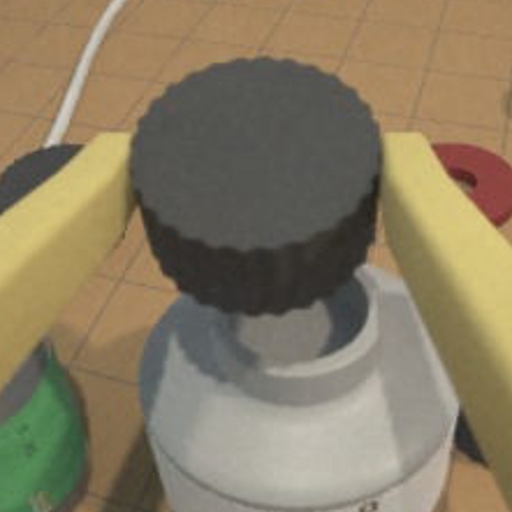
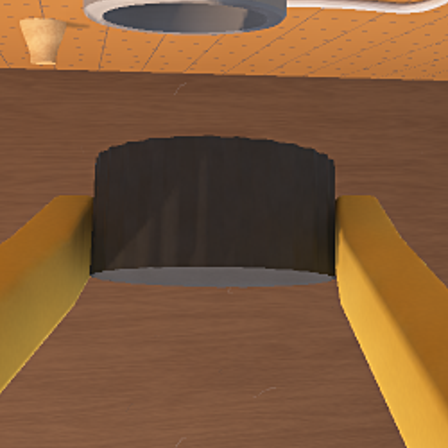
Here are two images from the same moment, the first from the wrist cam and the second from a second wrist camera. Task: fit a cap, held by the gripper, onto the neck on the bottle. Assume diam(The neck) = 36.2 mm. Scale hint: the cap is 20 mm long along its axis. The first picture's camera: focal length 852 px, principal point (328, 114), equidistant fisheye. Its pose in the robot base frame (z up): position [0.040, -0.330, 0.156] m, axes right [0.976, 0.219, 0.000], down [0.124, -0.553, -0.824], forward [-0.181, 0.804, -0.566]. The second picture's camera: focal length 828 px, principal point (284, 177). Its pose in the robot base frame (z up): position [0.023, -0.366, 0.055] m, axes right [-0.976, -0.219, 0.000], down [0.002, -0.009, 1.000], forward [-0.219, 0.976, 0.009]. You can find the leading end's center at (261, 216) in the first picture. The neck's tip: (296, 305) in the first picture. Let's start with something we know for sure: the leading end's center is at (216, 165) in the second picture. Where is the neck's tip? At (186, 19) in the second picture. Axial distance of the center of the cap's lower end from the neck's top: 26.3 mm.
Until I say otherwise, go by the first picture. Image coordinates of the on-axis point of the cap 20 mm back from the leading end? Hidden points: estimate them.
(254, 143)
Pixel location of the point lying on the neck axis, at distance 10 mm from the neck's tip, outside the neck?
(295, 270)
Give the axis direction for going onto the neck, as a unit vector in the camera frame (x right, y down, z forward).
[0.00, 0.82, 0.57]
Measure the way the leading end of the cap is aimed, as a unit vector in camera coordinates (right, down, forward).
[-0.01, 0.69, 0.73]
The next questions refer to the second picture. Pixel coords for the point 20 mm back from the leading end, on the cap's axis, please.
(214, 278)
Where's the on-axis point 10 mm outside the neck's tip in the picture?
(186, 74)
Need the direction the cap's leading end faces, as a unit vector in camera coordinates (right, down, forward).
[0.01, -0.98, 0.20]
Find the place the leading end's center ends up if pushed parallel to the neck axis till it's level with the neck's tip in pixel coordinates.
(216, 16)
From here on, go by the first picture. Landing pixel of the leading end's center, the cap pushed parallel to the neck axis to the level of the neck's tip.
(268, 314)
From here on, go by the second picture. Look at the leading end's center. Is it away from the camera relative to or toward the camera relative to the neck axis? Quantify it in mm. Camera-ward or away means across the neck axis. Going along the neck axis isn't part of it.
toward, 3.2 mm
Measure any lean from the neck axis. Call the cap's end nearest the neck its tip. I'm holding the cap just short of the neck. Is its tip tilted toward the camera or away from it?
Away from the camera.
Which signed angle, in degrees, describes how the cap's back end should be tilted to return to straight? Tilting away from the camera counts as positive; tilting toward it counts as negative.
+12°
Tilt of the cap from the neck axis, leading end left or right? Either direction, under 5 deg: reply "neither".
neither
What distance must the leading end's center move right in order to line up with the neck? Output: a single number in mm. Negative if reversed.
-5.4
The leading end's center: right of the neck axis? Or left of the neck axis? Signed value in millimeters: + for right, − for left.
5.4
